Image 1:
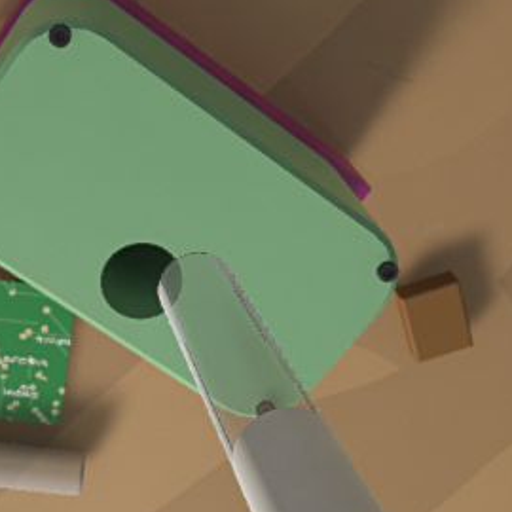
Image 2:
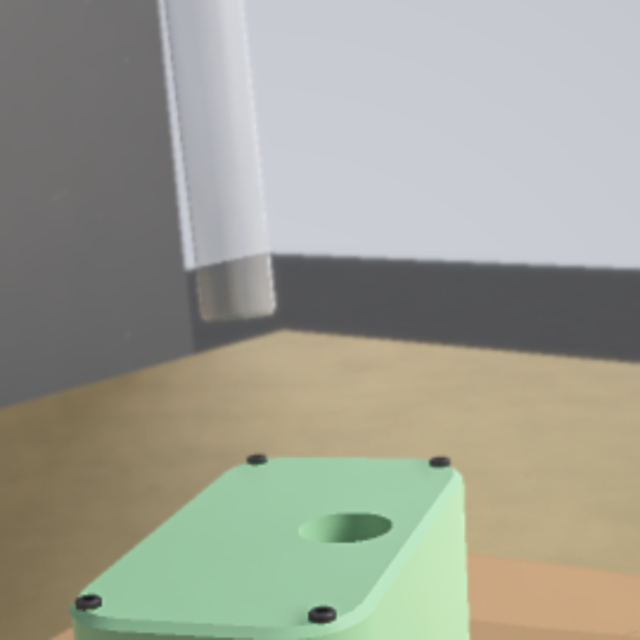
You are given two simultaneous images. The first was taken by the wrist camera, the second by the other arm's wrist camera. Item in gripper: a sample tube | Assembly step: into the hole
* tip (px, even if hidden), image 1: [195, 285]
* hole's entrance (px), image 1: [141, 281]
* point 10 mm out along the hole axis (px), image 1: [144, 301]
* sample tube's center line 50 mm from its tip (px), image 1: [278, 442]
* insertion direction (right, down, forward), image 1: [0.00, -0.42, 0.91]
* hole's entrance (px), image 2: [345, 527]
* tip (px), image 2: [238, 316]
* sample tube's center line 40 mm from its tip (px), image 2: [209, 60]
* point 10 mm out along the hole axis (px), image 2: [341, 470]
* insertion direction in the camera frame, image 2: [0.09, 0.94, 0.32]
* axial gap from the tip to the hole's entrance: 36.8 mm
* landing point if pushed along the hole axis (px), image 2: [257, 530]
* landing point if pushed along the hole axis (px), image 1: [175, 213]
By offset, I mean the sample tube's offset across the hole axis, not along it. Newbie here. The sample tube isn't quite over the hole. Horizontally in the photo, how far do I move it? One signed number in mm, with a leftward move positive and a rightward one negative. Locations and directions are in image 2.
-14.9 mm
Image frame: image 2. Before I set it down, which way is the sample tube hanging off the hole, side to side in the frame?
Left
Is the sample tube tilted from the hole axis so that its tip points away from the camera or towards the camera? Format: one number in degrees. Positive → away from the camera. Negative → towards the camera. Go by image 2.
-5
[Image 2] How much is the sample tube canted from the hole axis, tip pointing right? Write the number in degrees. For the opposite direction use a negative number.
1
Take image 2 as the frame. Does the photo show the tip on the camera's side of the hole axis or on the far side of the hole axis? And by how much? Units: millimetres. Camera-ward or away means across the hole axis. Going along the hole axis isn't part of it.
far side, 2.1 mm
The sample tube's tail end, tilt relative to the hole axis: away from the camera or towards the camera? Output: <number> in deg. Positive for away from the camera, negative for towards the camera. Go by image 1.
1
